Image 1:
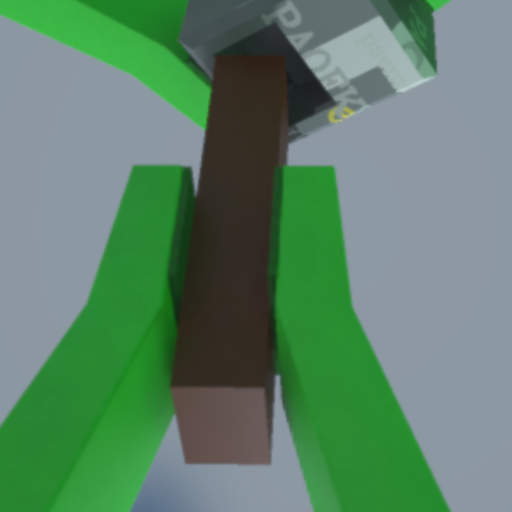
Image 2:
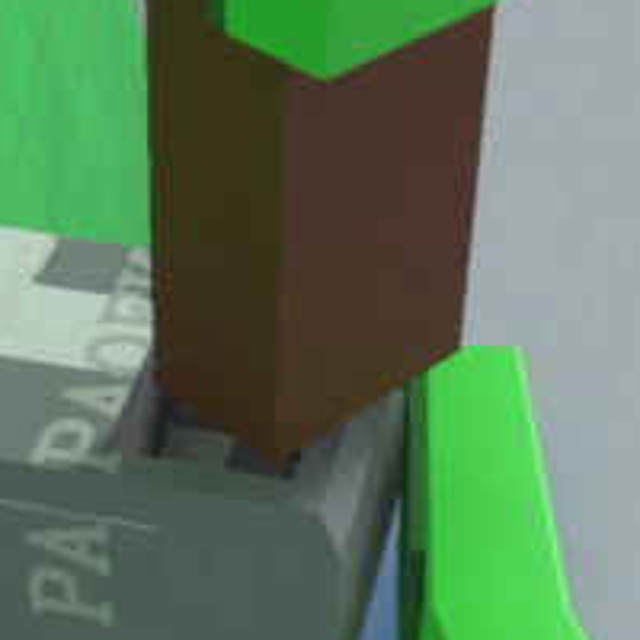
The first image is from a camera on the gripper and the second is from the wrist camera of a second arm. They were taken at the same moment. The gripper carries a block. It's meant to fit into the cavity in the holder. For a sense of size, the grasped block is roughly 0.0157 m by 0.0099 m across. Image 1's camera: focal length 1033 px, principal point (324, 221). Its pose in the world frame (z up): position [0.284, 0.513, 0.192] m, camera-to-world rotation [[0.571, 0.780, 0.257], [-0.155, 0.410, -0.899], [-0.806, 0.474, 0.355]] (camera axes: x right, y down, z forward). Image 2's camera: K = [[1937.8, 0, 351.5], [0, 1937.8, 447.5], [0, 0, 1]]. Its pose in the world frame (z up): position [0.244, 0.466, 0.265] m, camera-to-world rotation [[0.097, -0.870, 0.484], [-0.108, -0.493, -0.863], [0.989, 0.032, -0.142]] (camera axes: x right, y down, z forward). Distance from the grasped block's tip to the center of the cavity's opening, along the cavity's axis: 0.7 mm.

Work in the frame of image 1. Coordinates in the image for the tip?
(253, 98)
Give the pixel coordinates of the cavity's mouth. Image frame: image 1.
(276, 79)
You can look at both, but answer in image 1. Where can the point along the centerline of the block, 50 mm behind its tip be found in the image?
(227, 379)
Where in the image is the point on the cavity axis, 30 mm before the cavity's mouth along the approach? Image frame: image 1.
(257, 222)
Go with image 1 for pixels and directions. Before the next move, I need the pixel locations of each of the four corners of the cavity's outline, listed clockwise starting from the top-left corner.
(212, 54), (275, 21), (337, 104), (276, 133)
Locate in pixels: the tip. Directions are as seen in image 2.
(309, 368)
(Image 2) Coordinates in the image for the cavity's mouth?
(233, 372)
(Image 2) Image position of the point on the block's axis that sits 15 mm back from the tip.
(318, 143)
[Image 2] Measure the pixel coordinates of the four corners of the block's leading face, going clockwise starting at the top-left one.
(152, 386), (339, 283), (460, 351), (275, 465)
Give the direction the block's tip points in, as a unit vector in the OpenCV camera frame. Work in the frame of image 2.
[-0.05, 0.78, 0.62]
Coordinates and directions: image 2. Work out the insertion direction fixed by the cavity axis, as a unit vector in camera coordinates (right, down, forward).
[-0.04, 0.75, 0.66]
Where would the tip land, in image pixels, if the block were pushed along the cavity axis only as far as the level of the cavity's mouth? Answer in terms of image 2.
(309, 377)
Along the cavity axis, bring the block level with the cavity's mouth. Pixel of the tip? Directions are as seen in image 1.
(253, 95)
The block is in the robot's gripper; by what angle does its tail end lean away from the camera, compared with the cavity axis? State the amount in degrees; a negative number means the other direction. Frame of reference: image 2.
3
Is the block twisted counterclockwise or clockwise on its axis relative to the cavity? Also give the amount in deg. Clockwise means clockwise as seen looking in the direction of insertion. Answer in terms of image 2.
clockwise, 32 degrees
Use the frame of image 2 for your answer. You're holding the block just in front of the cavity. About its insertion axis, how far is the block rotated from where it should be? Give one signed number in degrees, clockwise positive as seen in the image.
+32°
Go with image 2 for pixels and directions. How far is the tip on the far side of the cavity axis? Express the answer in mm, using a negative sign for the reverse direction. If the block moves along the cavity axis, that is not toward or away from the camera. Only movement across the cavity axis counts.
0
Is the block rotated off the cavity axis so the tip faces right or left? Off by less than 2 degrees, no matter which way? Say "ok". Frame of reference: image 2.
ok
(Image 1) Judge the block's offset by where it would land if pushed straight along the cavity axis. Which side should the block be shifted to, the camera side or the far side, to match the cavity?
The camera side, 3 mm.
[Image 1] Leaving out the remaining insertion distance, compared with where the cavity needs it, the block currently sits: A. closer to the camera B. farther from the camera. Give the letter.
B
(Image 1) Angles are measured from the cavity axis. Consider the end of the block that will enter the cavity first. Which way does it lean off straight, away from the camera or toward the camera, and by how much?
Toward the camera, 2°
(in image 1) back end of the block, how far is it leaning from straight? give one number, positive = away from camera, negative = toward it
+2°
